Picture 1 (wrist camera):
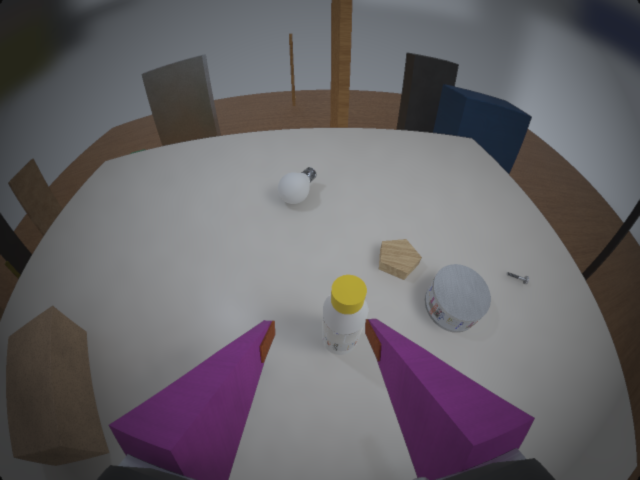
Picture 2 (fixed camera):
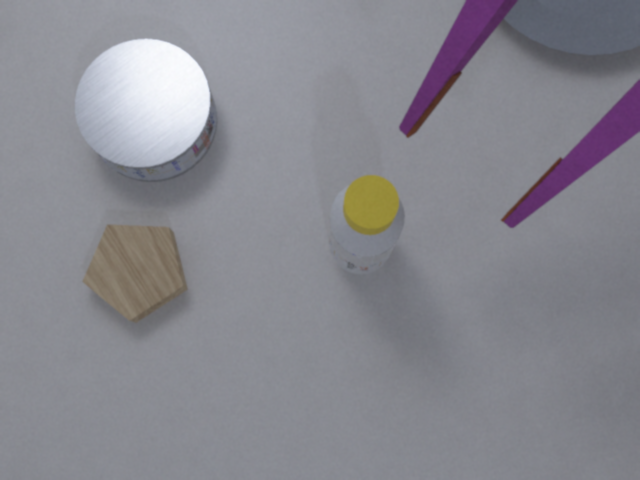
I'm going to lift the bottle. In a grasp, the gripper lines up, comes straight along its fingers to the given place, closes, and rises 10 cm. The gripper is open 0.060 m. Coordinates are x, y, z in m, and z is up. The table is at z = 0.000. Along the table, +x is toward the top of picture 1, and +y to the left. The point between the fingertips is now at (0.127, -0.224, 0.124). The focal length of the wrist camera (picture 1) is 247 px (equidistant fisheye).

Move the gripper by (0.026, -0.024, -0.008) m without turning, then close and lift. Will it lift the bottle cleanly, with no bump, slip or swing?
No

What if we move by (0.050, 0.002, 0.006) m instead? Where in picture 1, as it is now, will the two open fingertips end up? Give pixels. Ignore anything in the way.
(277, 262) and (356, 261)

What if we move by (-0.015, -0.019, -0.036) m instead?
(305, 363) and (383, 359)

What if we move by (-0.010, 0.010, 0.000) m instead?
(259, 340) and (351, 340)

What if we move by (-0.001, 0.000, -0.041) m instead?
(283, 346) and (357, 345)

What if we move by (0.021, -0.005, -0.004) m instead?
(285, 303) and (367, 301)

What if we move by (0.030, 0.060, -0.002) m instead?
(206, 288) and (280, 290)

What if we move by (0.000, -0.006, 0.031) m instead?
(276, 306) and (383, 304)

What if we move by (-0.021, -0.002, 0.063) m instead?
(251, 317) and (396, 314)
